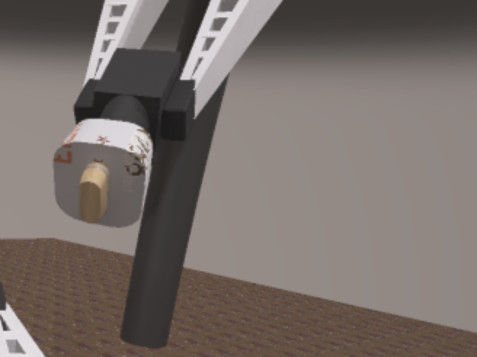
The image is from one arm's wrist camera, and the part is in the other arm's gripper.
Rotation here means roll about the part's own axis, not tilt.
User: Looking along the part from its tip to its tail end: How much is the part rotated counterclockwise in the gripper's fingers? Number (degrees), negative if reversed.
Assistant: -6
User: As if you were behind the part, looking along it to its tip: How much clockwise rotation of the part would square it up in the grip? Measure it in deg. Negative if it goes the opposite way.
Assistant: 6
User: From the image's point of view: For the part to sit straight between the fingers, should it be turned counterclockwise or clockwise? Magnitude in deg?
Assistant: counterclockwise, 6 degrees
